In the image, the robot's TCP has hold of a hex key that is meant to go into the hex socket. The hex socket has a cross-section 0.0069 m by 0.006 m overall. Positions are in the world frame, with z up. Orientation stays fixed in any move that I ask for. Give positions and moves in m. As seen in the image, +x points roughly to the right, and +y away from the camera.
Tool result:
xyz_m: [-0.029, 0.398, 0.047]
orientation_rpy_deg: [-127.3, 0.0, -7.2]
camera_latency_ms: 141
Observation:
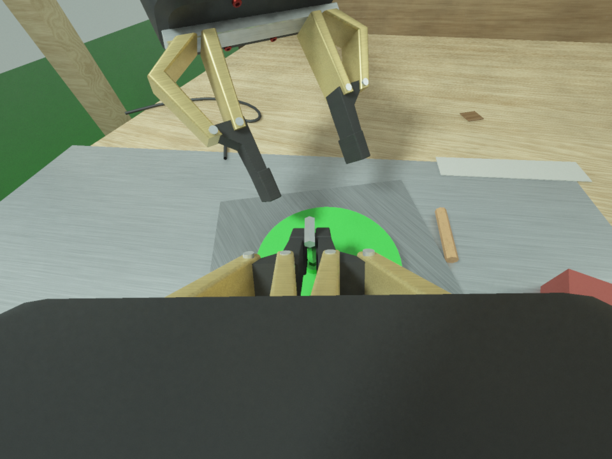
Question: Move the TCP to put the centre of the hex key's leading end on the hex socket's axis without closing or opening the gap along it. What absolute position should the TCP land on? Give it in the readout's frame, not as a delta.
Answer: [-0.029, 0.398, 0.047]
